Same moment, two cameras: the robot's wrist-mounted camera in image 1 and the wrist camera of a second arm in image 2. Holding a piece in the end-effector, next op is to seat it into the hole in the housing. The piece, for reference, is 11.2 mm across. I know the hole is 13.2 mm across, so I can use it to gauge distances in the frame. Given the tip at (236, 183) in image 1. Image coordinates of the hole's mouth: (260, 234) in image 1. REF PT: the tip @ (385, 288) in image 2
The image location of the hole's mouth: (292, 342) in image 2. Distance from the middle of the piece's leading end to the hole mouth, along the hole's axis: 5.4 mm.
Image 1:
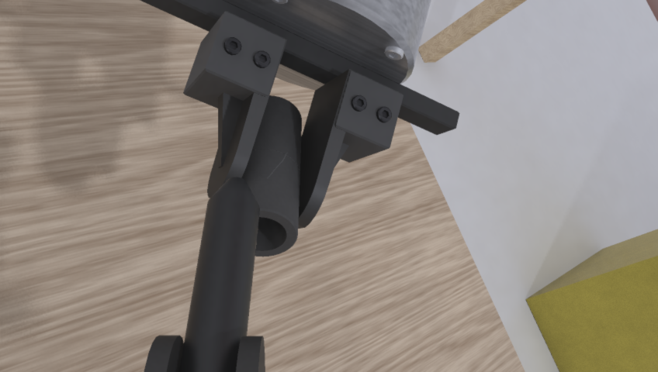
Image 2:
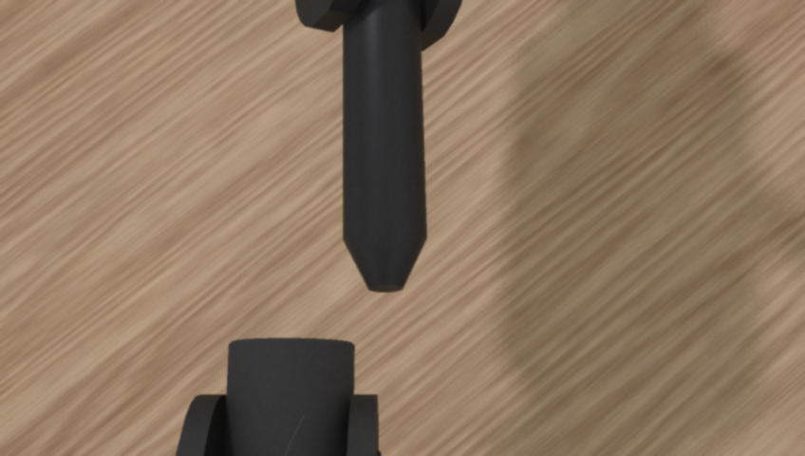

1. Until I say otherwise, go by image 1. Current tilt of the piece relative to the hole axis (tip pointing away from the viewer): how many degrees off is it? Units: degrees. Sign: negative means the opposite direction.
-5
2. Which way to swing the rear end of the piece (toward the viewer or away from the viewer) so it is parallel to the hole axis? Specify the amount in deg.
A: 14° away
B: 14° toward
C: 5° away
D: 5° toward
D
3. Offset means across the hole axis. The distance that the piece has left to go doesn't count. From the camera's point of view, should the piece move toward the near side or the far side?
Toward the far side.
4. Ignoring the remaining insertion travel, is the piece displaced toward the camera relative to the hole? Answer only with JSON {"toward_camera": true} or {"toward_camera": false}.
{"toward_camera": true}
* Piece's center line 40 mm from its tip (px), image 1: (213, 353)
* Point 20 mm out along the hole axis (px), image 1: (254, 301)
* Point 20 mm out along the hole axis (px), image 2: (296, 213)
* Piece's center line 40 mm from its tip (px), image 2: (381, 15)
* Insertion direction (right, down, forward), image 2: [0.00, 0.98, -0.21]
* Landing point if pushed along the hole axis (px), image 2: (385, 331)
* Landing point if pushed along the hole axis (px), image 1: (239, 166)
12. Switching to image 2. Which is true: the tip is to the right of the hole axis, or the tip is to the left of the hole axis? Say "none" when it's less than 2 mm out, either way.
Right
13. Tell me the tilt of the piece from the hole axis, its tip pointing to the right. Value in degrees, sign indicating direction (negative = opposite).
1
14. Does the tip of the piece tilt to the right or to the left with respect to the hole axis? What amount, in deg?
Right, 1°
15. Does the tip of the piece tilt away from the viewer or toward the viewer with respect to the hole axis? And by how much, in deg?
Toward, 5°
